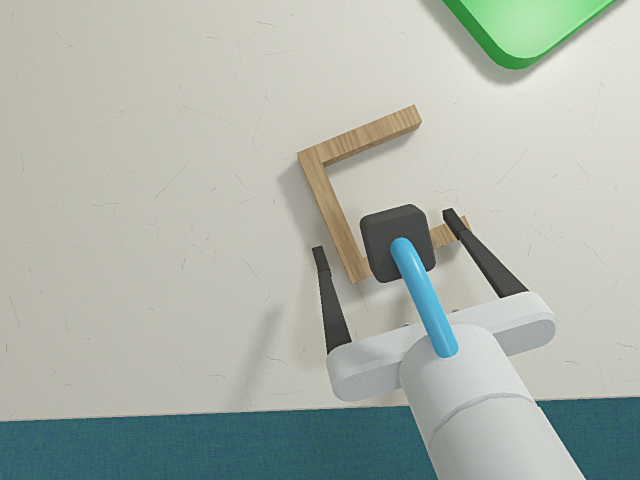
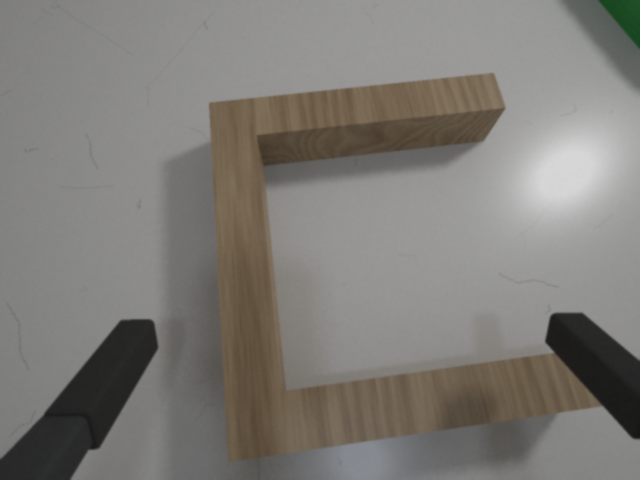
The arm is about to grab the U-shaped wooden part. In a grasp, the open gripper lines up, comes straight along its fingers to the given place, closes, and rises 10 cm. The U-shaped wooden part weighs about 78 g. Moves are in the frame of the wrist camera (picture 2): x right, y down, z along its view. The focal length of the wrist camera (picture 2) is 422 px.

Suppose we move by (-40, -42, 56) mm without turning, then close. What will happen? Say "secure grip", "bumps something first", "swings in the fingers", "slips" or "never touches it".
secure grip

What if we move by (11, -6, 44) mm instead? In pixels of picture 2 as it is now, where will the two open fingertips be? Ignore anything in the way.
(231, 291) and (511, 287)
